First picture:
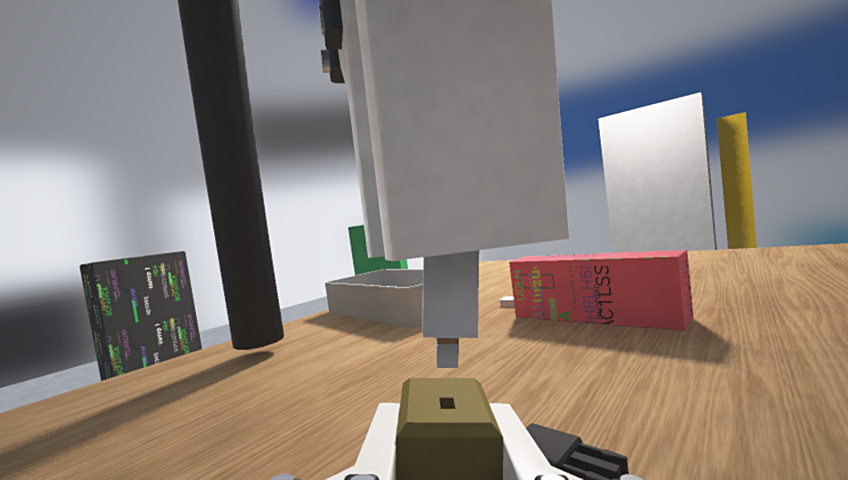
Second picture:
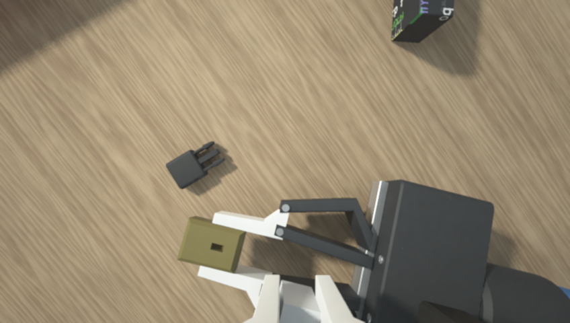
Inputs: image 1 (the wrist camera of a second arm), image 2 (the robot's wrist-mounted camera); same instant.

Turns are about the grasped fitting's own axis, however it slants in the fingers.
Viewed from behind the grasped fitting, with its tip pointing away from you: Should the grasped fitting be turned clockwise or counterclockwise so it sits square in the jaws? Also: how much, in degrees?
13 degrees counterclockwise
